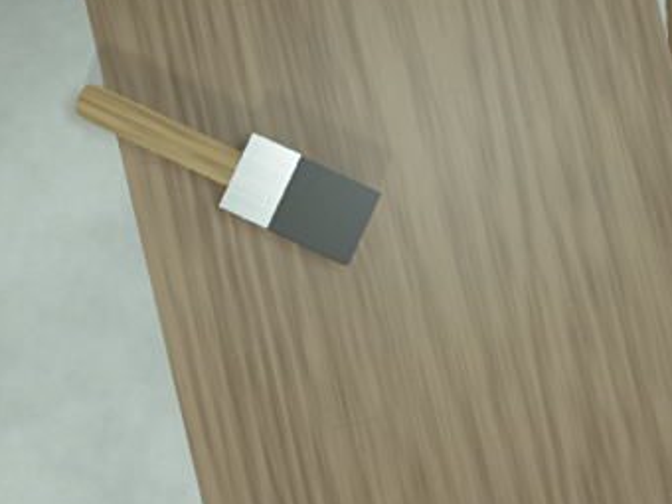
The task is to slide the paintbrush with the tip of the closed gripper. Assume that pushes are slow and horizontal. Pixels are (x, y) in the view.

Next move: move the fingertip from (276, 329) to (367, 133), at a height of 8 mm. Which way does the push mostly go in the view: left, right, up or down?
up

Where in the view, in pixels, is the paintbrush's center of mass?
(242, 173)

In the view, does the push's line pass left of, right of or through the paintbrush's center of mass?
Right of it

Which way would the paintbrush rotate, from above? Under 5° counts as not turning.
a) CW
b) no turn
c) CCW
c
